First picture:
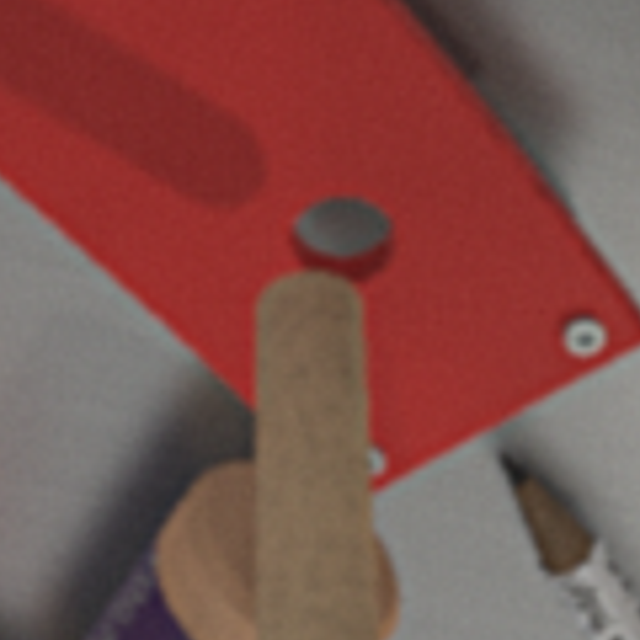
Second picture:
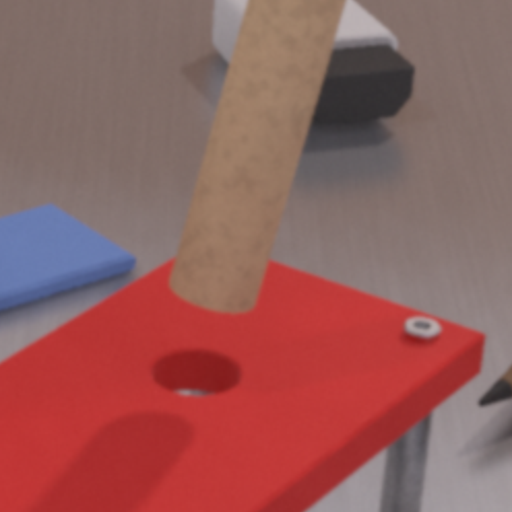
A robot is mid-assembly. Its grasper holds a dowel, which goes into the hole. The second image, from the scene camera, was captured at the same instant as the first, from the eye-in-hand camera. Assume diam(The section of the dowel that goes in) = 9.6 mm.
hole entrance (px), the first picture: (343, 241)
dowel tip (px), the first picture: (309, 308)
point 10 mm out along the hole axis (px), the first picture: (344, 297)
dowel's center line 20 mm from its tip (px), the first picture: (313, 484)
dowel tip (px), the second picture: (212, 292)
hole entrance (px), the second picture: (195, 371)
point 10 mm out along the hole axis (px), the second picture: (200, 292)
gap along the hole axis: 12 mm
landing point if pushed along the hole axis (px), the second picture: (206, 385)
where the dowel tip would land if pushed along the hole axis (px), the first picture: (310, 243)
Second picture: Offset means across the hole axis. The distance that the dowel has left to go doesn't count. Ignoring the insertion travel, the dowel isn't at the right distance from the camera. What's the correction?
Move it farther from the camera.
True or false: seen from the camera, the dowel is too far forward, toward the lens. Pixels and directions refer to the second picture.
True
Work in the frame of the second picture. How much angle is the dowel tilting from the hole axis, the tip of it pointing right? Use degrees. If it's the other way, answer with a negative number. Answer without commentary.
-11.7
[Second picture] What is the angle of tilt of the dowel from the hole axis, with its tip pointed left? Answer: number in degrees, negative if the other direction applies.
11.7
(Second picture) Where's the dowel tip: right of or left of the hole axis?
right
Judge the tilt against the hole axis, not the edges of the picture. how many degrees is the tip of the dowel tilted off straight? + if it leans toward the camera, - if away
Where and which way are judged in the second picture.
+5.5°
